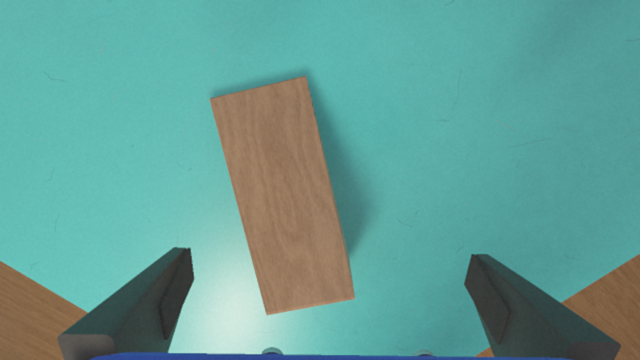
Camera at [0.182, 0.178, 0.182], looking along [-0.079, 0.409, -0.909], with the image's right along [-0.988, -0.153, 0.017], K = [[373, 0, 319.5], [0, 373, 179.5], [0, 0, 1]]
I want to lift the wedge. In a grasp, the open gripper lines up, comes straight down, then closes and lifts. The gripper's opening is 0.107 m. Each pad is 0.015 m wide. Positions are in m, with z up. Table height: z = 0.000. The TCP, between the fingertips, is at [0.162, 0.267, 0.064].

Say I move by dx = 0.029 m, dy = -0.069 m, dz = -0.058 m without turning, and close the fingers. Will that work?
No
